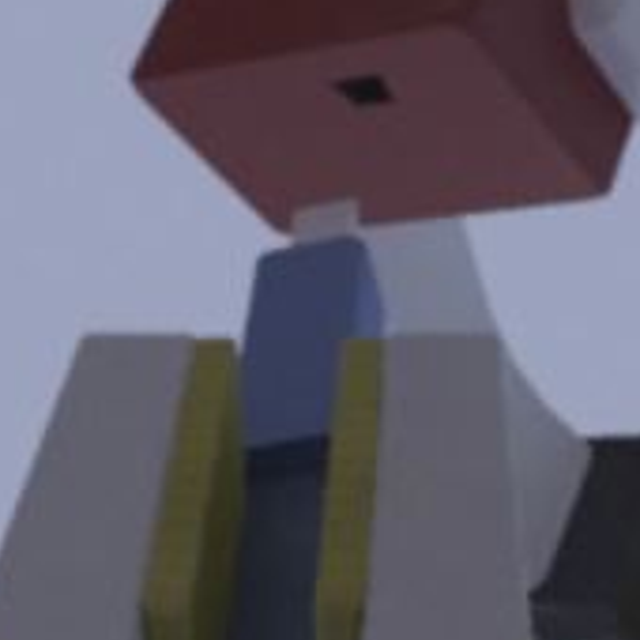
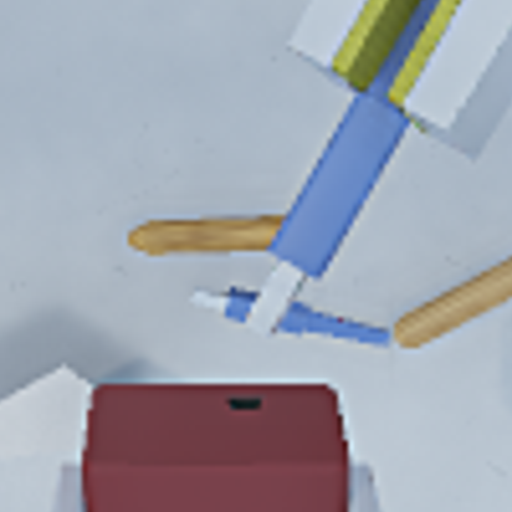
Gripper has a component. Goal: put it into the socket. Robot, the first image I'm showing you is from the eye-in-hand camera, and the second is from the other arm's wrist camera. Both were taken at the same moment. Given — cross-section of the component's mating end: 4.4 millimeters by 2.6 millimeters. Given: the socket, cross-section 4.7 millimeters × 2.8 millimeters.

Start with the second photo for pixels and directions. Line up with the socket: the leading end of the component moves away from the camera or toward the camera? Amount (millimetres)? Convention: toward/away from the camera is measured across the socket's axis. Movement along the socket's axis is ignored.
Away, 0.5 mm

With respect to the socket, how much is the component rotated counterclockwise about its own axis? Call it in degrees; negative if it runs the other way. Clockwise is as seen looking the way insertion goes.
-17

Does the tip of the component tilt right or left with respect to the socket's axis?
Left

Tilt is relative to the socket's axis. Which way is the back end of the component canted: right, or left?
It's canted right.

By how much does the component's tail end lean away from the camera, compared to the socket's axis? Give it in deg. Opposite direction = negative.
18

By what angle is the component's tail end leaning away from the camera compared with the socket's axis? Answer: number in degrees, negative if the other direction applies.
18
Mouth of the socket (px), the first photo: (364, 91)
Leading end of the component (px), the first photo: (329, 219)
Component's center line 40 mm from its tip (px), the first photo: (289, 549)
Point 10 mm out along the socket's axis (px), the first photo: (319, 197)
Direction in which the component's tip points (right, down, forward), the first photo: [0.00, -0.46, 0.89]
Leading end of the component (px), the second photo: (256, 330)
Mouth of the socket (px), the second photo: (245, 402)
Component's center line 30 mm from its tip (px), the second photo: (367, 136)
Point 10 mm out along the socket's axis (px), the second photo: (246, 339)
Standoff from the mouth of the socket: 11.7 mm
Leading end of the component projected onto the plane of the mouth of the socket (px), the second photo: (254, 405)
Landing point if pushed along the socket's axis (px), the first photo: (382, 94)

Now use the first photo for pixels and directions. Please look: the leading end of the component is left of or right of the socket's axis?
Right
